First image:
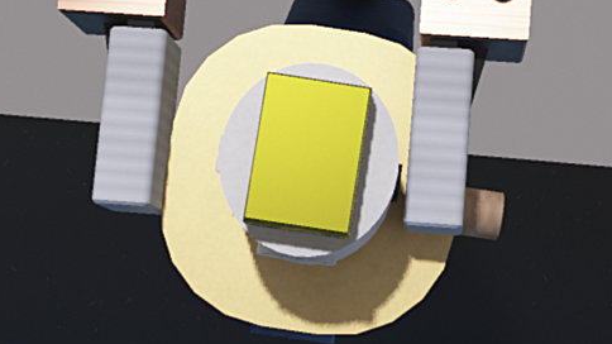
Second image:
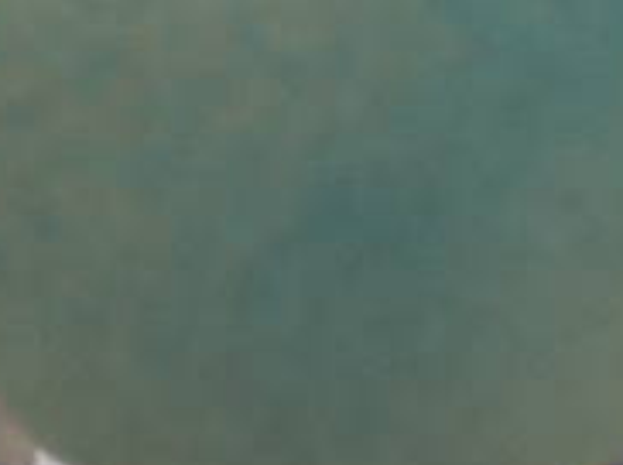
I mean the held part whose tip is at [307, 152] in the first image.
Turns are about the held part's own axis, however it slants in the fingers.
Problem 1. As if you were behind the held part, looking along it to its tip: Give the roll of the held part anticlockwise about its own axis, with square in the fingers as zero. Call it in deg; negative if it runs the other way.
4.2
